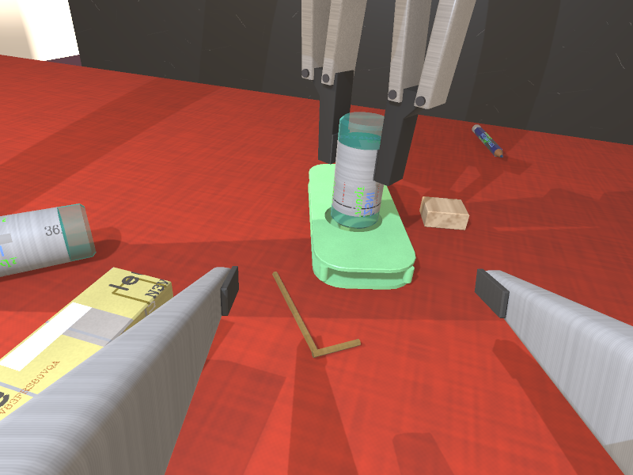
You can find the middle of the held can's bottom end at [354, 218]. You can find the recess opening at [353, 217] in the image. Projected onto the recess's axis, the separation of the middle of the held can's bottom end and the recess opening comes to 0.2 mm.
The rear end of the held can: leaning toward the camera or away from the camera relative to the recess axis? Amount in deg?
0 degrees
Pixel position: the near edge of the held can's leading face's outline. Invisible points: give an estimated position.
[352, 228]
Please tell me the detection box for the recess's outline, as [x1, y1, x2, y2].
[324, 203, 382, 232]
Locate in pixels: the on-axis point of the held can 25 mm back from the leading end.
[358, 182]
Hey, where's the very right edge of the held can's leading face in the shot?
[374, 220]
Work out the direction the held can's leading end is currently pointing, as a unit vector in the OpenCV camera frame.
[-0.07, 0.85, 0.52]
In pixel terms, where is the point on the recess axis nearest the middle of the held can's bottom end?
[353, 216]
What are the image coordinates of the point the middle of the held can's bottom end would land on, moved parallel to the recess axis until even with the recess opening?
[354, 218]
